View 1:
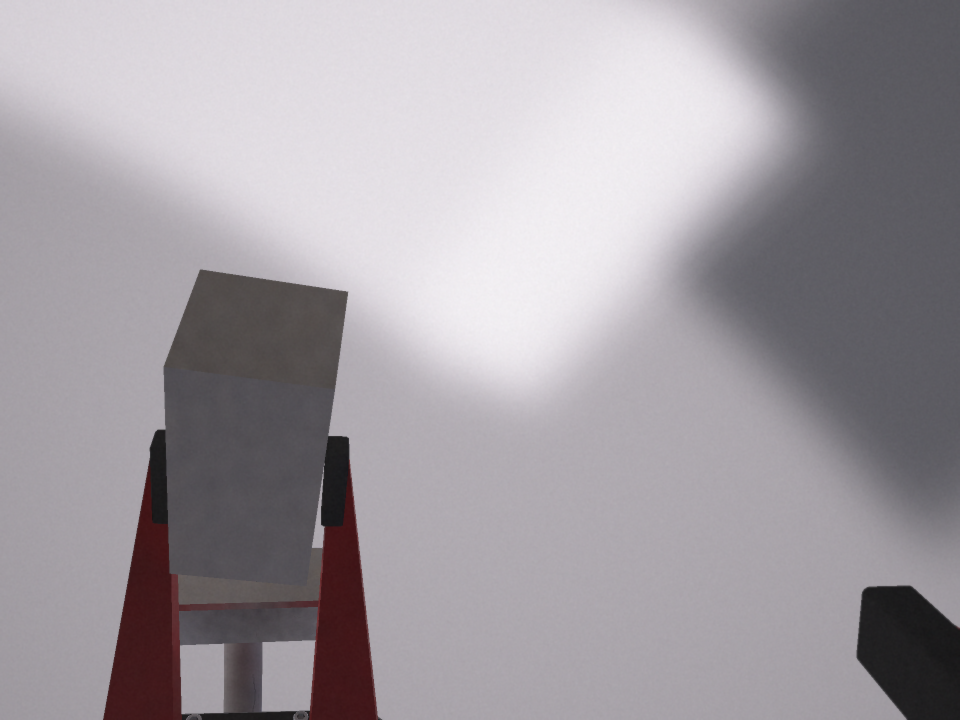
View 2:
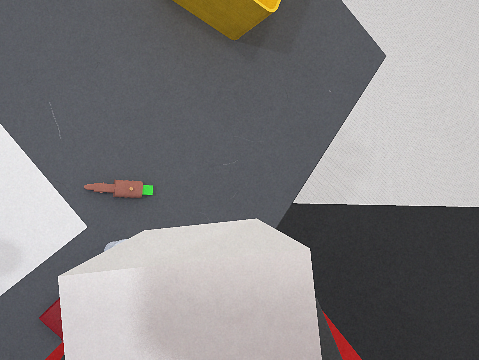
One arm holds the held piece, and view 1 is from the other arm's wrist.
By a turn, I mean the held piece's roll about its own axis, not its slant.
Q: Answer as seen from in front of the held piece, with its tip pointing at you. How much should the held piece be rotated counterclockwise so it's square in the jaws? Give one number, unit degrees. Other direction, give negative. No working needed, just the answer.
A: 5
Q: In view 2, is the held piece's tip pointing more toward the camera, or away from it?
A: away
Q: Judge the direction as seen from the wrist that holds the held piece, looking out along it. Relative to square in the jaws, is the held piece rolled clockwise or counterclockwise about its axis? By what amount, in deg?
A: 5° counterclockwise
